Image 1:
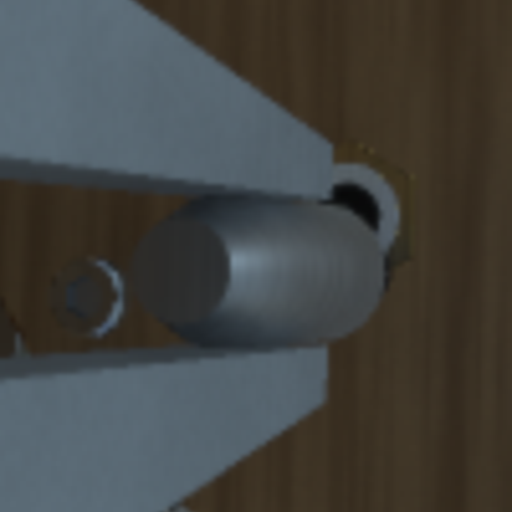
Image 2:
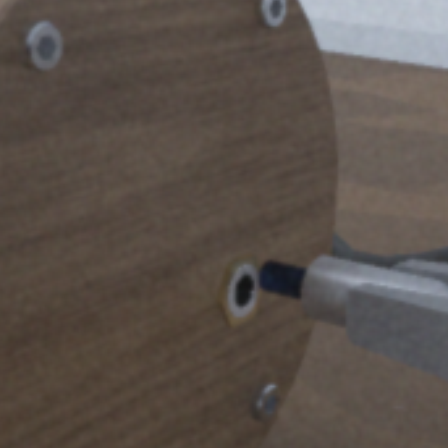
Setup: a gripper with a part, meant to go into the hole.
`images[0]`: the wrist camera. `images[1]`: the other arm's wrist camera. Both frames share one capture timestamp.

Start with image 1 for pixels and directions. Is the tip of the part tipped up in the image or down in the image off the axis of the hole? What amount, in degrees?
0°
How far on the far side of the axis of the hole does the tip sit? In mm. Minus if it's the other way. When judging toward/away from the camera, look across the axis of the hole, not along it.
-1.9
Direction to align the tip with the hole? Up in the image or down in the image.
Up
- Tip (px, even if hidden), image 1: (362, 273)
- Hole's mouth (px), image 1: (346, 217)
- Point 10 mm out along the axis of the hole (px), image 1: (307, 213)
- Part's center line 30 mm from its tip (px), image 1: (229, 271)
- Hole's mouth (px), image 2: (243, 290)
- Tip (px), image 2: (263, 274)
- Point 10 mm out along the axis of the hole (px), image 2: (293, 303)
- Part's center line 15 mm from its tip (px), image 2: (339, 292)
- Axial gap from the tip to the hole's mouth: 0.9 mm
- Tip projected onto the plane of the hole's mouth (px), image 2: (259, 273)
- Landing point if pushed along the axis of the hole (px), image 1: (365, 273)
